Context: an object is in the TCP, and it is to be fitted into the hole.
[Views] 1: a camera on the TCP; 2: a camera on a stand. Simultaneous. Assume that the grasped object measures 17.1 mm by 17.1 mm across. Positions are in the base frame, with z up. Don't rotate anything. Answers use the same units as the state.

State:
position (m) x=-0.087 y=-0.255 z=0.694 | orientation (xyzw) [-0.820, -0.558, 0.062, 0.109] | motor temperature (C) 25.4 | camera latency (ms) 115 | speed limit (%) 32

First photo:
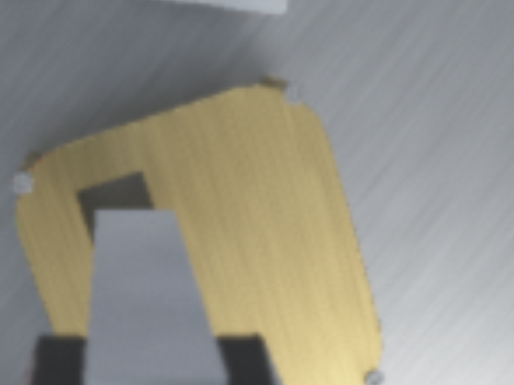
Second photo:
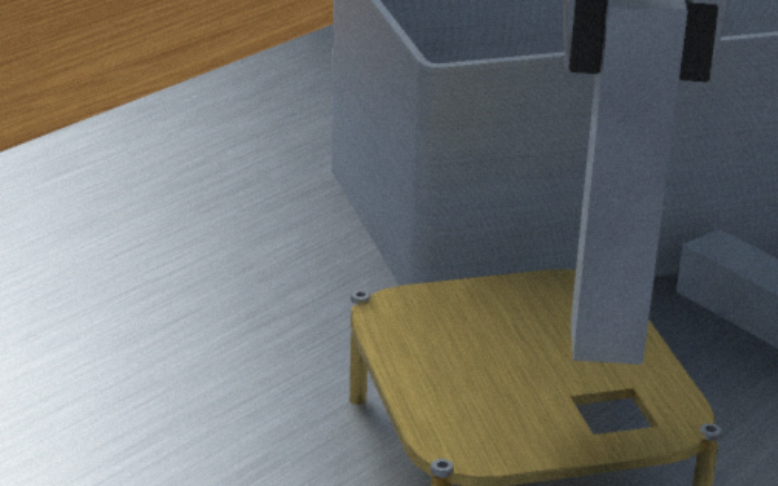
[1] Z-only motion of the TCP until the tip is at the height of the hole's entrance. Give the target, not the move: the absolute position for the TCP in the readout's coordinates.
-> x=-0.087 y=-0.255 z=0.677
